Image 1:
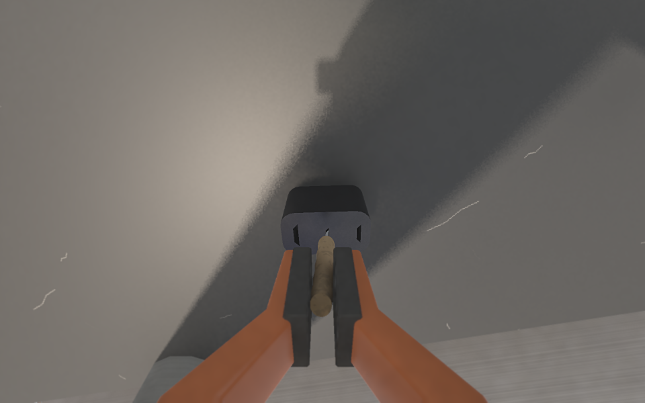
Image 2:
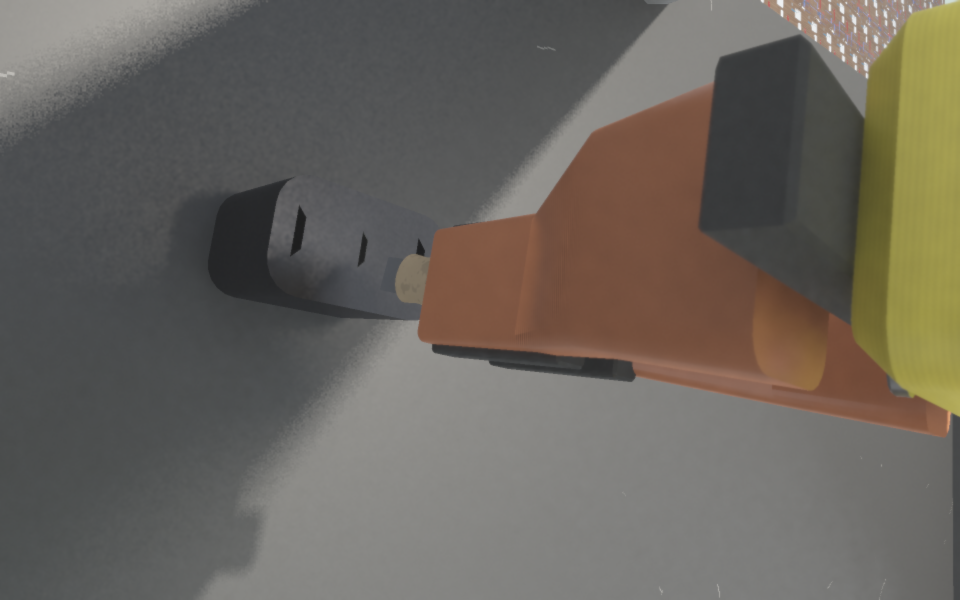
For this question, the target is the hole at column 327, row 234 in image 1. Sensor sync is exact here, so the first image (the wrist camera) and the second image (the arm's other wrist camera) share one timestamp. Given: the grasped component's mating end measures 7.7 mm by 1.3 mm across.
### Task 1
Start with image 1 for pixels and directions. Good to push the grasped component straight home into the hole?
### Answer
No. Tilt the grasped component's tail end 3° right and 7° away from the camera, pivoting on its tip. Turn it 2° counterclockwise, as seen from its tail end. Move the grasped component 6.0 mm away from the camera. Then guide it straight in.
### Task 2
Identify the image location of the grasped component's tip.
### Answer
(327, 237)
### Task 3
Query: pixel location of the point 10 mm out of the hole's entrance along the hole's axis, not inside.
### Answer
(327, 246)
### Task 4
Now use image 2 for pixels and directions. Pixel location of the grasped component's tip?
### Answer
(386, 273)
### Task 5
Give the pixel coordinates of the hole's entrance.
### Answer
(363, 250)
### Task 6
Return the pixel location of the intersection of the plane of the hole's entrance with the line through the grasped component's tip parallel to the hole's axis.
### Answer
(360, 275)
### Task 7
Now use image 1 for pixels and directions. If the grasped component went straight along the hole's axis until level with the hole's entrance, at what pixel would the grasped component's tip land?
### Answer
(326, 225)
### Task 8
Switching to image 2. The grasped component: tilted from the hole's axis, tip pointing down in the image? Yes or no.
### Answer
no
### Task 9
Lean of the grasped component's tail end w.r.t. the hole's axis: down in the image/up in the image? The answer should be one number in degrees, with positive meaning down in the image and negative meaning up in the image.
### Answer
8
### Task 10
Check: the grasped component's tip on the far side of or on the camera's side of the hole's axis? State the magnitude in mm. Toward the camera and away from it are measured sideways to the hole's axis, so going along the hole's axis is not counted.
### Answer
camera's side, 1.6 mm
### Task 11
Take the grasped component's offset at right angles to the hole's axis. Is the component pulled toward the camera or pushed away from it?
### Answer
pulled
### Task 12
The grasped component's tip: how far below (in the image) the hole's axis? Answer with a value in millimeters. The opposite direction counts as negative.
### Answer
5.8
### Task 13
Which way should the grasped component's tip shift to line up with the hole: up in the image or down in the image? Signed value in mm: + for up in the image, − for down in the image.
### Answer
5.8
